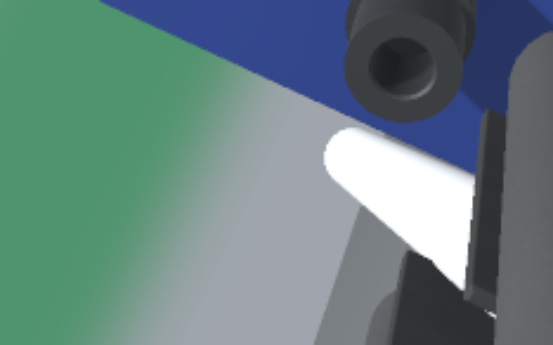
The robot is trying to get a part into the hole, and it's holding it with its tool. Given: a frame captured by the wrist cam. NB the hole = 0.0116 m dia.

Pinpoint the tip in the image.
[354, 157]

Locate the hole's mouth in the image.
[403, 69]

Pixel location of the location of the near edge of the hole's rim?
[408, 40]

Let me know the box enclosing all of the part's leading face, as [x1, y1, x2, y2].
[324, 127, 384, 187]

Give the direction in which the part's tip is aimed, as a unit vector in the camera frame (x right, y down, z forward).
[-0.19, 0.04, 0.98]

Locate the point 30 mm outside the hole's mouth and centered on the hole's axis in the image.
[390, 142]

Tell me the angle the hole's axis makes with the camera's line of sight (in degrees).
24

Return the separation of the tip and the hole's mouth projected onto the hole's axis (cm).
1.40

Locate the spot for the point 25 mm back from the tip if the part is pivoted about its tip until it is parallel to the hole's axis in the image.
[338, 229]

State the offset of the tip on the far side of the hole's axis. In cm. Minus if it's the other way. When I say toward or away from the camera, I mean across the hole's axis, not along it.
1.26

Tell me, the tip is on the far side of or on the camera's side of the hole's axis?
Far side

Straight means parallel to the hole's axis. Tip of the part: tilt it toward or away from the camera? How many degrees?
Toward, 25°

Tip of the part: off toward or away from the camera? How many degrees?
Away, 25°

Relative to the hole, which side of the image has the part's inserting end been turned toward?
Left

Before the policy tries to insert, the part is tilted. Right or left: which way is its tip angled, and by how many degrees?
Left, 8 degrees
